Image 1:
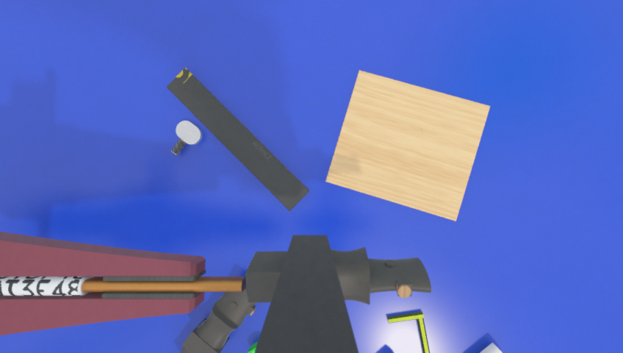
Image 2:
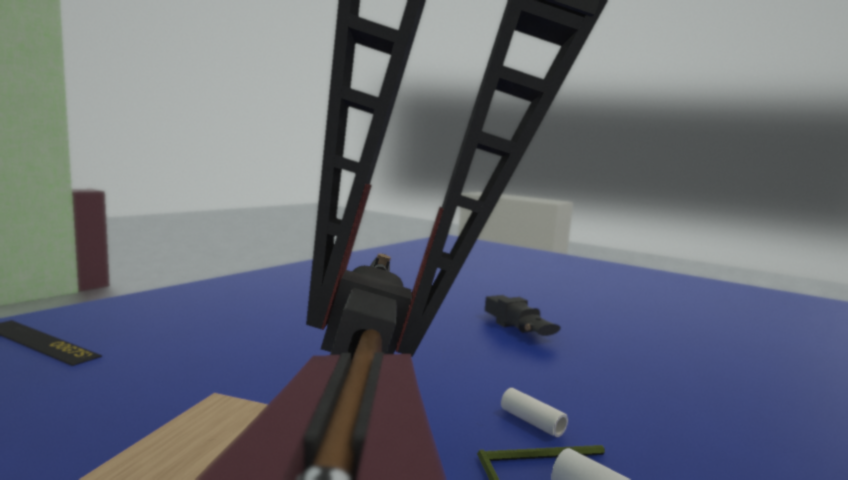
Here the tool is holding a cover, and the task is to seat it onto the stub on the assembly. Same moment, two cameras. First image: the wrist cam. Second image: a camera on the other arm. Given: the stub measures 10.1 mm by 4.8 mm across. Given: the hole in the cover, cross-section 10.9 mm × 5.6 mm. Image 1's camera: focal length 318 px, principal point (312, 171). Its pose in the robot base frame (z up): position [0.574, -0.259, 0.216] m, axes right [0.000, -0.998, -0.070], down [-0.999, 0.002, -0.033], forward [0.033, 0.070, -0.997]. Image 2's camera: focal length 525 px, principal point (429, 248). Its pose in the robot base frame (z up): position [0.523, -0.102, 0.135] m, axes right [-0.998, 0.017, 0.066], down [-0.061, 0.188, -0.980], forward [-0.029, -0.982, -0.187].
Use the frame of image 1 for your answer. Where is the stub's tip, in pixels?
(244, 284)
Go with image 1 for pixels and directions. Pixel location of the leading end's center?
(252, 275)
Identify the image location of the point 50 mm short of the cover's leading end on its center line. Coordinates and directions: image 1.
(373, 274)
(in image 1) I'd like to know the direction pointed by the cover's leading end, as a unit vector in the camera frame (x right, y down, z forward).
[-1.00, 0.03, 0.06]
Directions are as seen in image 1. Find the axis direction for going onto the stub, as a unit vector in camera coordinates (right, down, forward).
[-1.00, 0.00, 0.00]
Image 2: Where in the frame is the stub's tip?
(371, 349)
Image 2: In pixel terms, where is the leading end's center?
(359, 349)
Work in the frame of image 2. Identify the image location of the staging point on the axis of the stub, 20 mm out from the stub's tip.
(377, 327)
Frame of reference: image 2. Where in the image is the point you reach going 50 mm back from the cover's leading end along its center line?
(372, 295)
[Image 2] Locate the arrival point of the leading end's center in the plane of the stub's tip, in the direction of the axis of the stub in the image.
(358, 353)
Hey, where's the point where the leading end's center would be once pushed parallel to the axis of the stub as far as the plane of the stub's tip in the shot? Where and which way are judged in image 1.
(244, 275)
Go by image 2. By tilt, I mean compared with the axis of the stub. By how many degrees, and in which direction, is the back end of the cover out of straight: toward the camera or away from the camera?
3°, toward the camera
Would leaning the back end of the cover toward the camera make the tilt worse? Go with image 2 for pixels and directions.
Yes
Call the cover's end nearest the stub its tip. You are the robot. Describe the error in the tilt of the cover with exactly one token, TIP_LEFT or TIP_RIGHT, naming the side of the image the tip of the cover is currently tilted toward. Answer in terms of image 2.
TIP_RIGHT
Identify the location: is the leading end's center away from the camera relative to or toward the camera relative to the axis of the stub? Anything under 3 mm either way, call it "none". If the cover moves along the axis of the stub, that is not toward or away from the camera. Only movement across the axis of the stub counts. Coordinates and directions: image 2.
none
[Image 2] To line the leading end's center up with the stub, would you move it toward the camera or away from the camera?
toward
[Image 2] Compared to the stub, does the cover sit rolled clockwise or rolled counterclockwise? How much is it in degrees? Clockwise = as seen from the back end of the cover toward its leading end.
counterclockwise, 18°
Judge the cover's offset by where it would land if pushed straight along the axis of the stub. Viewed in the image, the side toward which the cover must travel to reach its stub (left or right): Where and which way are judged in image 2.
Right
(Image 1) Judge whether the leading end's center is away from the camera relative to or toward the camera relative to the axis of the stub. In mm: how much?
away, 0.2 mm
